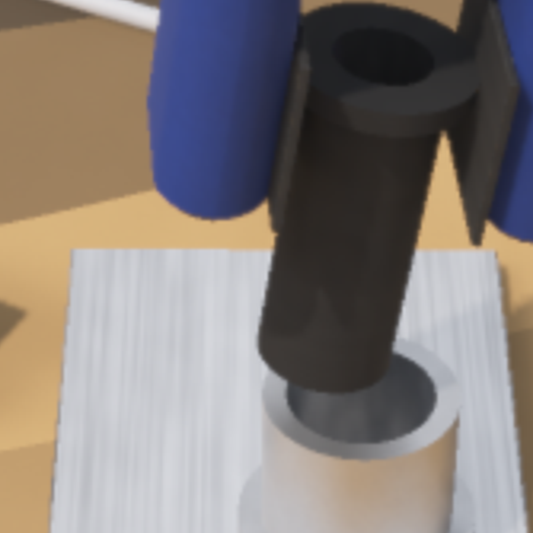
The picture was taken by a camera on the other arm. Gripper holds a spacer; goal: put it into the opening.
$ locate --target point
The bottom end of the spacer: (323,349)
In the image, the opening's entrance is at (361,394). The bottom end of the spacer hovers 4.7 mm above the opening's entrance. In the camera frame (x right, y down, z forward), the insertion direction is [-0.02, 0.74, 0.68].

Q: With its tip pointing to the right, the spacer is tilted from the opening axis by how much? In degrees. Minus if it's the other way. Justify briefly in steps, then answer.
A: Tip at (323,349)
20 mm back along its center line: (364,149)
If it were straight, that would be at (329,148)
The difference has a component of 35.4 px to the right
At about 12.99 px/mm, that's 35.4 / 12.99 = 2.7 mm
Its back end leans asin(2.7 / 20) = 8° that way, so its tip points to the left
So: -8
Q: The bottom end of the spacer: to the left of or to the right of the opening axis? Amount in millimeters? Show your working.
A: Tip at (323,349), opening at (361,394)
Gap along the axis ≈ 4.7 mm
Pushed straight in, it lands at (322,392)
Its miss has a component of 38.8 px to the left
Scale that way ≈ 12.01 px/mm
Offset = 38.8 / 12.01 = 3.2 mm
So: 3.2 mm left
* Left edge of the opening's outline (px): (285,391)
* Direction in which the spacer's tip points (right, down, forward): [-0.16, 0.73, 0.66]
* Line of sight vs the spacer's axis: 52 degrees
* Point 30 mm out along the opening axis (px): (373,91)
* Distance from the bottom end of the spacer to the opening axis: 3.2 mm
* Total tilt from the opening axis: 8 degrees
